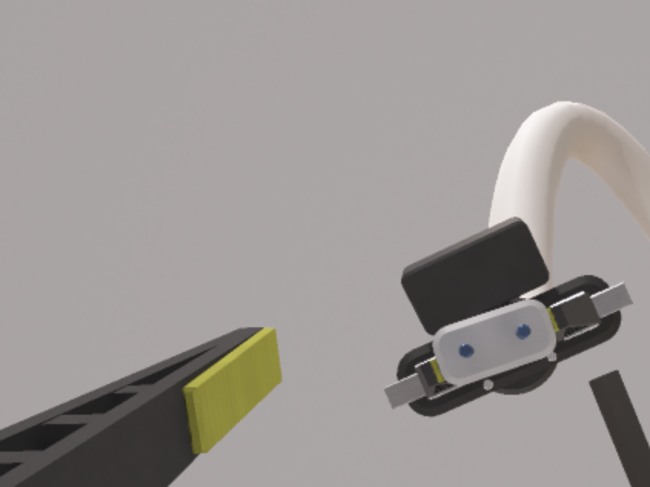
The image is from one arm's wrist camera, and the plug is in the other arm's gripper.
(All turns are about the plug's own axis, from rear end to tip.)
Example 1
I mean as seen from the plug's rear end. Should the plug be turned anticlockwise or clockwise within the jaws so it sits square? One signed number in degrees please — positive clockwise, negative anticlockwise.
+5.2
